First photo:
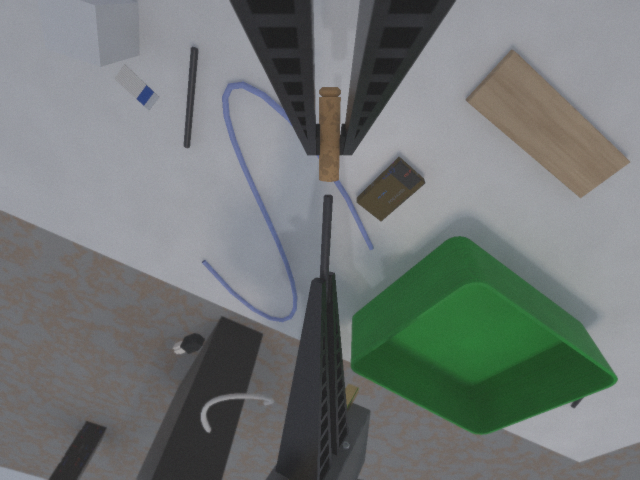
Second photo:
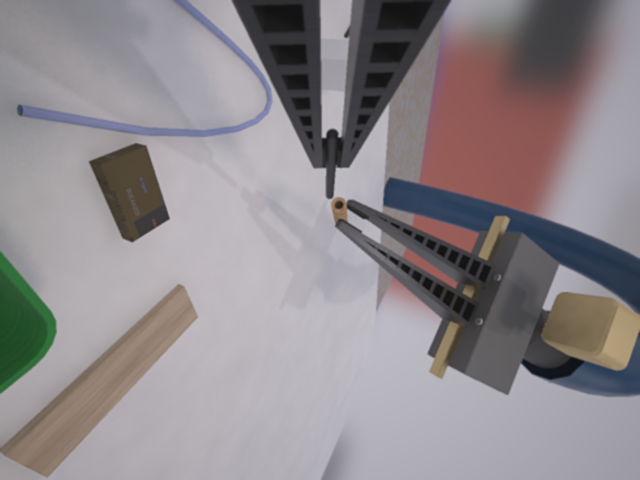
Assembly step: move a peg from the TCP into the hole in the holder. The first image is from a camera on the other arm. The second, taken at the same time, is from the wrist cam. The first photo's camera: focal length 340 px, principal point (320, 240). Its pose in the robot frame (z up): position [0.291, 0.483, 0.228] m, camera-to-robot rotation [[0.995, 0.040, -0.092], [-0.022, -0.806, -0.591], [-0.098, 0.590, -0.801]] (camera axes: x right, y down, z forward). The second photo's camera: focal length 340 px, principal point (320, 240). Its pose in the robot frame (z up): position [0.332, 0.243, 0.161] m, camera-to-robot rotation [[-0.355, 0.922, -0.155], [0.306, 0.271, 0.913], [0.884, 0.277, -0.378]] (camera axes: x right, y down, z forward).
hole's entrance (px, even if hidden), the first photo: (329, 179)
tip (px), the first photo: (328, 195)
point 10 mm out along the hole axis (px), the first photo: (328, 201)
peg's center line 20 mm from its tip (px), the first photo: (326, 235)
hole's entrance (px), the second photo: (338, 204)
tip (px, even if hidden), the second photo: (329, 195)
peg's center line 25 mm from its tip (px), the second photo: (330, 177)
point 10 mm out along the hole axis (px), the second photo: (337, 198)
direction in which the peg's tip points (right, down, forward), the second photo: [0.01, 0.21, 0.98]
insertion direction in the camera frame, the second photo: [0.10, 0.20, 0.97]
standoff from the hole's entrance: 8 mm
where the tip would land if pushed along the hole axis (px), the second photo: (330, 200)
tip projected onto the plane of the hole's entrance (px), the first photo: (328, 176)
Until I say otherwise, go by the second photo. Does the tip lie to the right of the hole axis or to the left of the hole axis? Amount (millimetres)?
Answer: 4 mm left
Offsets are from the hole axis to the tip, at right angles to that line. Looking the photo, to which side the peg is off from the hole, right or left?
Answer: Left
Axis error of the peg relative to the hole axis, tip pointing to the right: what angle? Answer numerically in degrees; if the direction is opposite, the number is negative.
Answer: -5.0
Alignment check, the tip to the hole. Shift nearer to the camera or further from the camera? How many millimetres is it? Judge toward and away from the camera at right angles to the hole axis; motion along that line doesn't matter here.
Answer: 3 mm nearer
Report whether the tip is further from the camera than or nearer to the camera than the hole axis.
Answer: further
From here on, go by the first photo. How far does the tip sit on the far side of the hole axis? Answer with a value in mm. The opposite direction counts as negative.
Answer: 5
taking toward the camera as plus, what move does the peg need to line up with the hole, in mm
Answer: +5 mm
